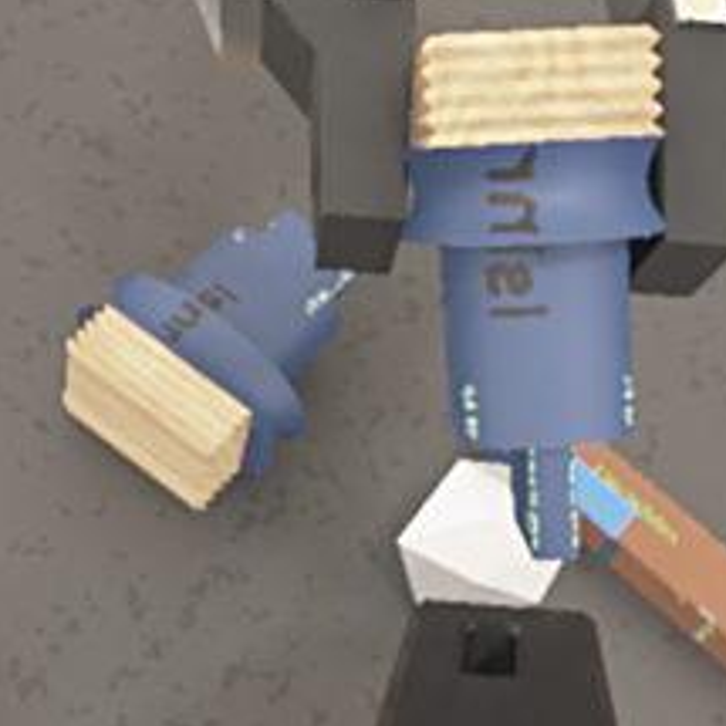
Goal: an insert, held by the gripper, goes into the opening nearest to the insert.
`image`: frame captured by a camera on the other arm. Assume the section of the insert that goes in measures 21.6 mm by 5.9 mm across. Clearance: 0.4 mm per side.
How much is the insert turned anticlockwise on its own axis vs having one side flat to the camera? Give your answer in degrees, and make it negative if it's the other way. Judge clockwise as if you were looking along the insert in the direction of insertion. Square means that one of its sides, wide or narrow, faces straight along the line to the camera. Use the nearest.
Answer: 8
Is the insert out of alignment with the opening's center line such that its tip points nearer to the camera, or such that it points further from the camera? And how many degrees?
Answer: Further, 5°
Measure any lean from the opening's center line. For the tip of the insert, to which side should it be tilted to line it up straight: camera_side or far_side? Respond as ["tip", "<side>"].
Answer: ["tip", "camera_side"]
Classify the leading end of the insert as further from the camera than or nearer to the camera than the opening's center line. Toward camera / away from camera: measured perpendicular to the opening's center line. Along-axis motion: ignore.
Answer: Further
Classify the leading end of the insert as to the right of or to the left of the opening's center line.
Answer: Right
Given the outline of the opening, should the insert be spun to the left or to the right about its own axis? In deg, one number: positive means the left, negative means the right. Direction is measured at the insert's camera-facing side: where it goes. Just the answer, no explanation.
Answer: 7
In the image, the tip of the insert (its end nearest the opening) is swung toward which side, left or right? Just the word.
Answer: right
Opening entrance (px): [490, 646]
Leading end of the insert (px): [543, 537]
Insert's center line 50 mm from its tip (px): [524, 140]
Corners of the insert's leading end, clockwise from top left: [512, 518], [553, 515], [579, 559], [533, 563]
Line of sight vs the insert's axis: 74°
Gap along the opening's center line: 12.9 mm
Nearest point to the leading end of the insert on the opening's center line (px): [497, 542]
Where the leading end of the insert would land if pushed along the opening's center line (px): [536, 638]
